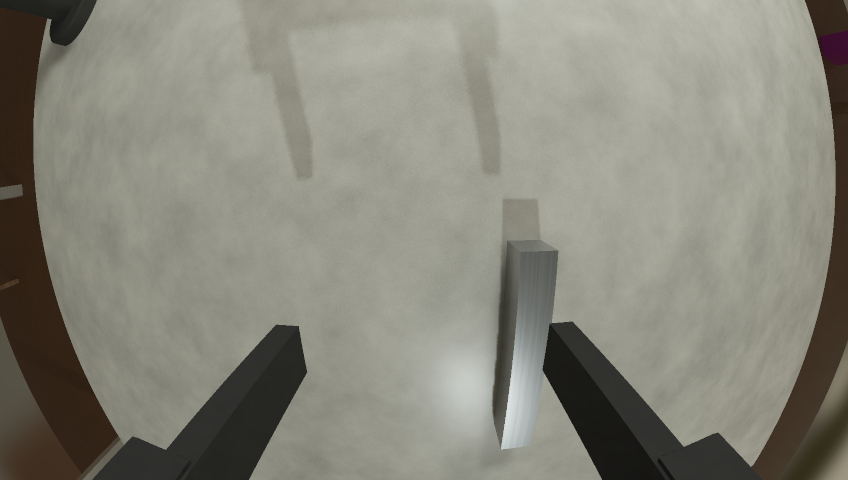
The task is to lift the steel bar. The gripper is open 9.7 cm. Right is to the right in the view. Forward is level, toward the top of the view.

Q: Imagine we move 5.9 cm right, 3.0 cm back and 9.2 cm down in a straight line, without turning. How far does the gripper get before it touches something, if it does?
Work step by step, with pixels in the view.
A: Path of the gripper's tip: (424, 352) to (509, 319)
Height above the table: 8.6 cm to -0.6 cm
After 10.7 cm, a finger hits the table at (584, 302).
Answer: About 10.7 cm
